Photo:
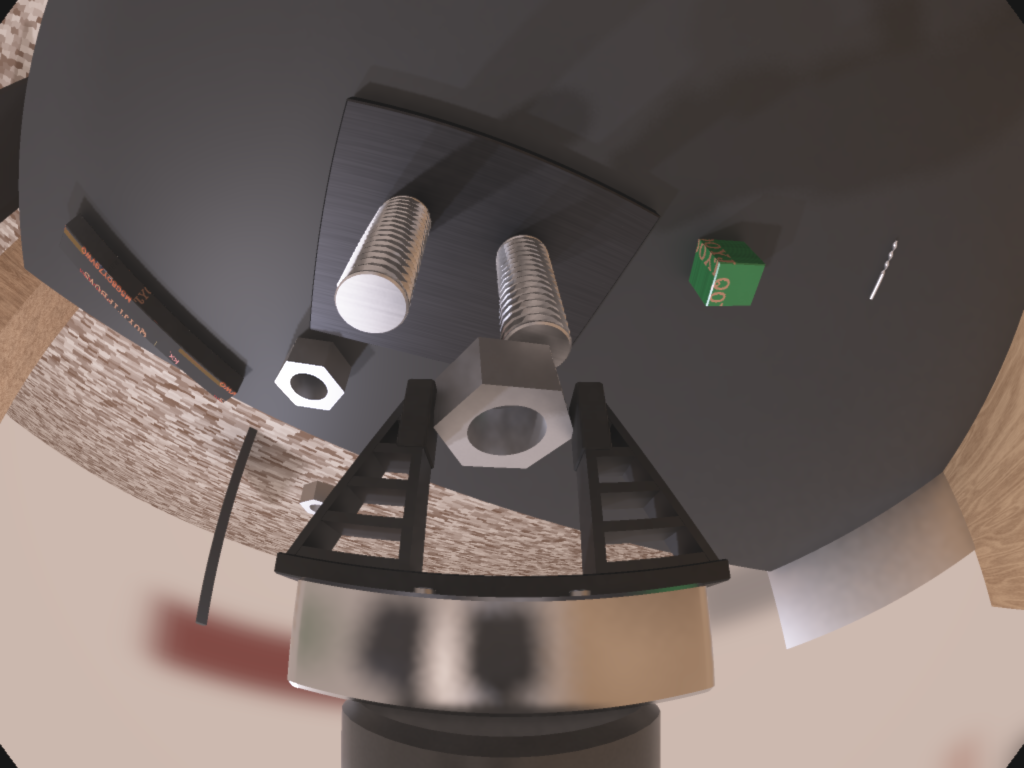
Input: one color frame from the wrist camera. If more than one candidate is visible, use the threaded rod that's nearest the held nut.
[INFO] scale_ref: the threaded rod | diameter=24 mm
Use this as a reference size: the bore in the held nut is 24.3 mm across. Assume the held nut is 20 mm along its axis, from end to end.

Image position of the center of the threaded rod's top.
[537, 350]
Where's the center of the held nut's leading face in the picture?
[501, 384]
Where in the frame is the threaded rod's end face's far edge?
[538, 373]
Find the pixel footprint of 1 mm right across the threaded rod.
3.1
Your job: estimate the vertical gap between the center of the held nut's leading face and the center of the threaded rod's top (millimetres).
4.3 mm
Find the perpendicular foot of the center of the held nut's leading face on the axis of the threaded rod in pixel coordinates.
[538, 359]
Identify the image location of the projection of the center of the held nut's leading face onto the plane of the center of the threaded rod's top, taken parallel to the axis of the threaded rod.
[500, 375]
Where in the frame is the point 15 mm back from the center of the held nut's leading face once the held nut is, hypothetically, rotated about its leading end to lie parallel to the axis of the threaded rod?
[503, 420]
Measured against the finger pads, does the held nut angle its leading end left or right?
left
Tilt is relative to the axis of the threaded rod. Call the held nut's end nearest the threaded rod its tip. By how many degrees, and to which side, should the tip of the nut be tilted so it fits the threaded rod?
3.1° to the right
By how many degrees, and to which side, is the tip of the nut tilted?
3.1° to the left
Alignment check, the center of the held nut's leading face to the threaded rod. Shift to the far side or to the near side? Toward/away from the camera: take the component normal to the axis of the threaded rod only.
near side
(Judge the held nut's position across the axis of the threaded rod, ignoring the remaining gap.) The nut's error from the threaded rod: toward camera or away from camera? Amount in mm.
Away from camera, 10.2 mm.
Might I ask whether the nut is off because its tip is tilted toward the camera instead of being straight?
No
